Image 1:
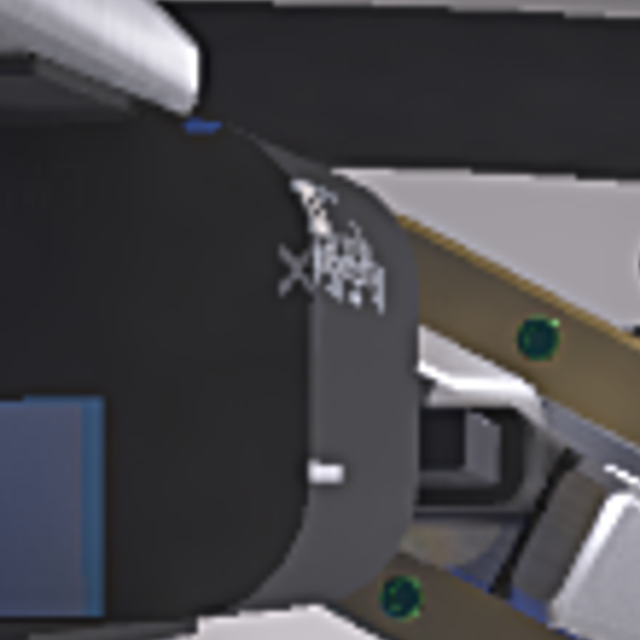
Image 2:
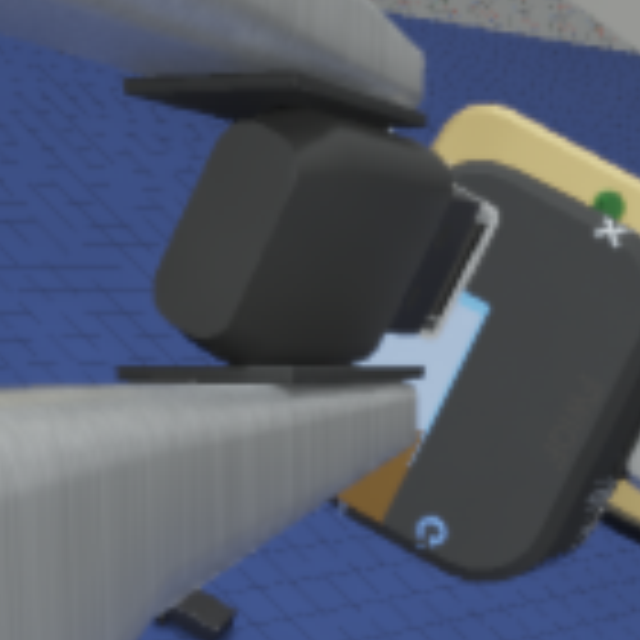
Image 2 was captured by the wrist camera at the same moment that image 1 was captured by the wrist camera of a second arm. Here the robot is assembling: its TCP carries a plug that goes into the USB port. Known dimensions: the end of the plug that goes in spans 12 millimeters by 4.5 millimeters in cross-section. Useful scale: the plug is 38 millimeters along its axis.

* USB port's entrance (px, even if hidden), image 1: [257, 512]
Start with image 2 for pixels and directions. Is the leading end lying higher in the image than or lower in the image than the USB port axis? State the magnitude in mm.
1.0 mm lower
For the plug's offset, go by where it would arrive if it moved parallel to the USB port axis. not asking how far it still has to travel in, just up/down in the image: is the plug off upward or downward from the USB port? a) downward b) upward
a
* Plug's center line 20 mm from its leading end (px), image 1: [443, 465]
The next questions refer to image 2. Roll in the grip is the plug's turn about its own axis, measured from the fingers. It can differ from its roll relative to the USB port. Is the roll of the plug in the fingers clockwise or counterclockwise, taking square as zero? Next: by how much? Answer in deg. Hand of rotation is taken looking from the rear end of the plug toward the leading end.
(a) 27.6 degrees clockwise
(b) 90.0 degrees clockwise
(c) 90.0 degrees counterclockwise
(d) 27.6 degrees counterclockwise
a
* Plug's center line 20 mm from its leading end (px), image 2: [333, 244]
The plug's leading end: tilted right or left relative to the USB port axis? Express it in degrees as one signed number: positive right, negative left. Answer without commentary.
5.2
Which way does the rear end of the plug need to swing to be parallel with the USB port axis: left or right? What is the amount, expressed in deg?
5.2 degrees right
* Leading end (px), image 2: [429, 257]
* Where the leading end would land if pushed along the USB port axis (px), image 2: [495, 274]
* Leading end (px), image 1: [385, 439]
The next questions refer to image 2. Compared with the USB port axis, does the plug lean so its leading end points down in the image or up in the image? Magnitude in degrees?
1.0 degrees up
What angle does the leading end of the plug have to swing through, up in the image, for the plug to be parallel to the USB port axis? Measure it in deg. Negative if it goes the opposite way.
-1.0
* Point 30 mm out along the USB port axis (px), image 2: [344, 239]
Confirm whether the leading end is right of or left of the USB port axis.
Right
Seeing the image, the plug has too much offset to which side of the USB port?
The right
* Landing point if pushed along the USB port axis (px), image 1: [279, 429]
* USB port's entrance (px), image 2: [440, 262]
